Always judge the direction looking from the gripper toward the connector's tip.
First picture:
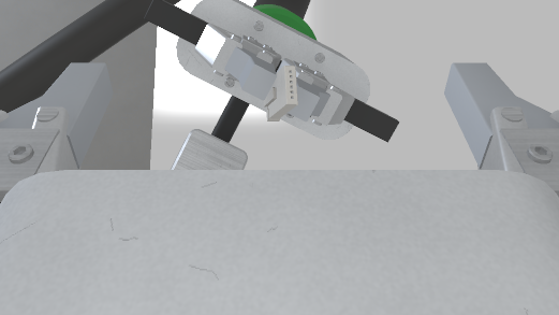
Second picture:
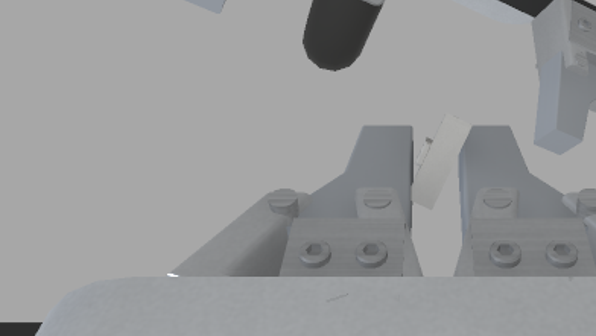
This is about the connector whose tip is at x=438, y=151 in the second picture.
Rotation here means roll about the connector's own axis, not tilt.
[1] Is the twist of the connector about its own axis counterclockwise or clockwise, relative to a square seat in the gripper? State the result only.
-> Clockwise
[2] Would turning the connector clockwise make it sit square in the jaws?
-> No
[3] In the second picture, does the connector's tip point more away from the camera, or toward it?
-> Away
